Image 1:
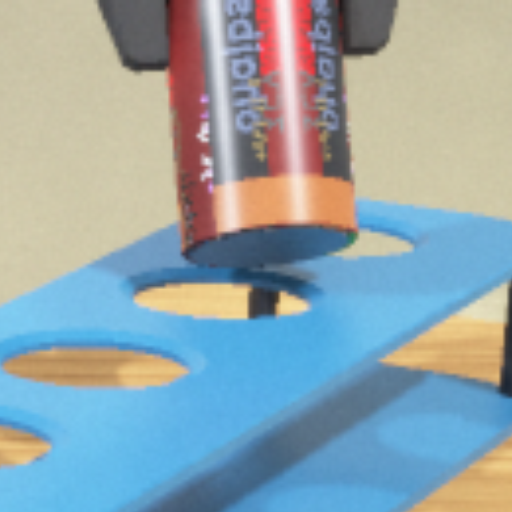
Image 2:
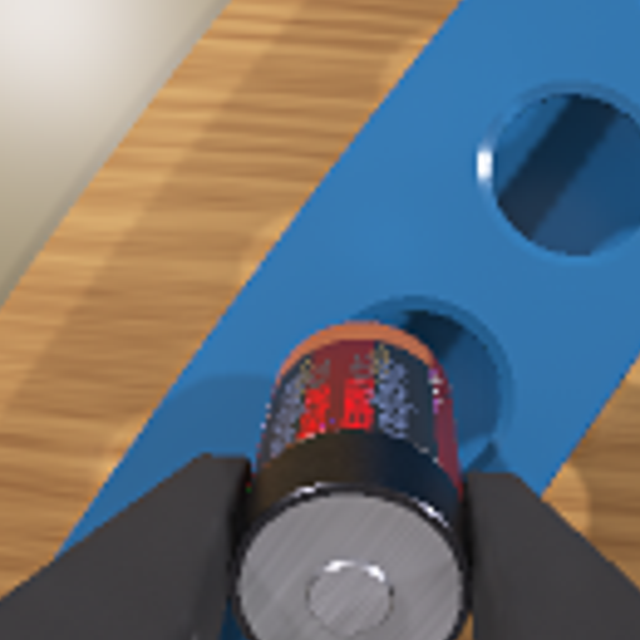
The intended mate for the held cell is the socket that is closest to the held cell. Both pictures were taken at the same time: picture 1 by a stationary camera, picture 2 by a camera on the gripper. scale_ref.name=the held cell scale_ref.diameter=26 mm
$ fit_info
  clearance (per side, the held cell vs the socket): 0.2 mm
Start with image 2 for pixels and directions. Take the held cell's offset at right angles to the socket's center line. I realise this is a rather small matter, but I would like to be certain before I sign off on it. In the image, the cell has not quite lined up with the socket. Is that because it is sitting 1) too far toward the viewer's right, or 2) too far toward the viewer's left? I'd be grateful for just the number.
2
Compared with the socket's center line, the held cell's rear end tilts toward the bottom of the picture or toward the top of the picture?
down
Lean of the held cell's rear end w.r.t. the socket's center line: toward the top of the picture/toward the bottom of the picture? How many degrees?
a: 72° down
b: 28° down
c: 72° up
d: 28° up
b
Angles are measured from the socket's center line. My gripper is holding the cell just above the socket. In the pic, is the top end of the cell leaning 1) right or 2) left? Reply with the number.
1
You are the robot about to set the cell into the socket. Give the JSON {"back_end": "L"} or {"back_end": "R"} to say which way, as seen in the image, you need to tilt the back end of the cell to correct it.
{"back_end": "L"}
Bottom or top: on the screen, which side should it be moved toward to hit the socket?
top
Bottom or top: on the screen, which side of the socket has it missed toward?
bottom
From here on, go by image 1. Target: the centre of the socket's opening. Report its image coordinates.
(221, 291)
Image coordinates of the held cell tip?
(269, 248)
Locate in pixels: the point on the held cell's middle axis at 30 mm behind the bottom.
(253, 48)
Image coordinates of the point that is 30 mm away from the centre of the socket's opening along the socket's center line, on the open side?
(234, 87)
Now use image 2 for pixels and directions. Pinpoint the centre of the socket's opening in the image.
(413, 396)
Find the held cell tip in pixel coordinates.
(362, 405)
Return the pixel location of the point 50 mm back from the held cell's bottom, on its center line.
(350, 594)
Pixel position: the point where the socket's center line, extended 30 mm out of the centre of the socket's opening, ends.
(407, 375)
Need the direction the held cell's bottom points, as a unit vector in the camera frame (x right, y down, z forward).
[-0.01, -0.42, 0.91]
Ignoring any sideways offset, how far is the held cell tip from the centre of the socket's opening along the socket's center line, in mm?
6 mm
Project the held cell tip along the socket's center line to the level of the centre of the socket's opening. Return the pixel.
(364, 408)
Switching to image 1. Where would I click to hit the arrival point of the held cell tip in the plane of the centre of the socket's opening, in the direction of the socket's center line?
(267, 287)
